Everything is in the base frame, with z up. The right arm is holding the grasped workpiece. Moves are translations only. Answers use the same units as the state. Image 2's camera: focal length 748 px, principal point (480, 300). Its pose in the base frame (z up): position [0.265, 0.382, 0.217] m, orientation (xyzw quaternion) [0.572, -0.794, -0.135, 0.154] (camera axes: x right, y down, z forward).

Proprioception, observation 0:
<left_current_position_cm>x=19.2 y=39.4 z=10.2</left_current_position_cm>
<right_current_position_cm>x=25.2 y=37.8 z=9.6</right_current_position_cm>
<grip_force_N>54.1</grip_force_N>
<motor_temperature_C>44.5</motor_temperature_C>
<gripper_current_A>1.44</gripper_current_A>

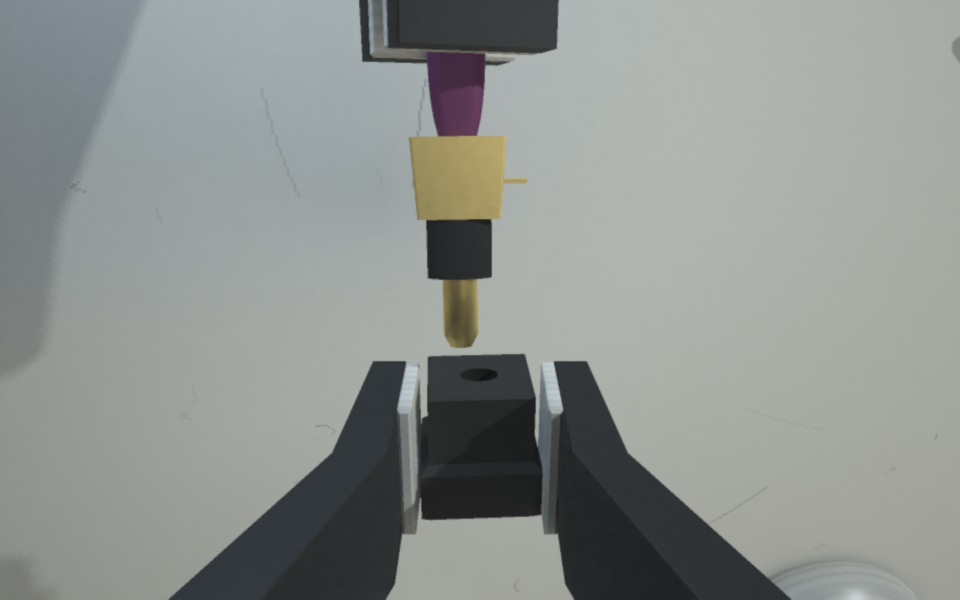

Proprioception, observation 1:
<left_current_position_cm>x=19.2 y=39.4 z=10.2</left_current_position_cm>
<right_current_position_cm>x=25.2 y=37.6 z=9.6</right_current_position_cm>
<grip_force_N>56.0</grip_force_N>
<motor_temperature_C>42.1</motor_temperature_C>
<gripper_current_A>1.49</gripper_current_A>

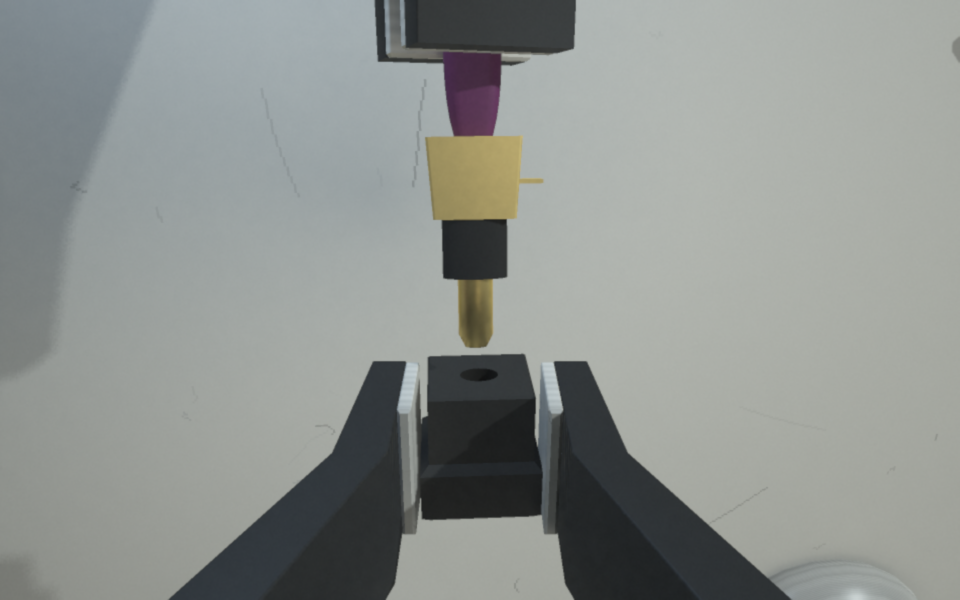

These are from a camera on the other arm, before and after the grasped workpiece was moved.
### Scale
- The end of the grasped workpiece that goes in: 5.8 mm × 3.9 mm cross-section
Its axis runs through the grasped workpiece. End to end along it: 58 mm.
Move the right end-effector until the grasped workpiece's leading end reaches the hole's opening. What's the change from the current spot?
x=-0.6 y=0.1 z=-0.2
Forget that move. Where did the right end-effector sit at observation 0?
x=25.2 y=37.8 z=9.6
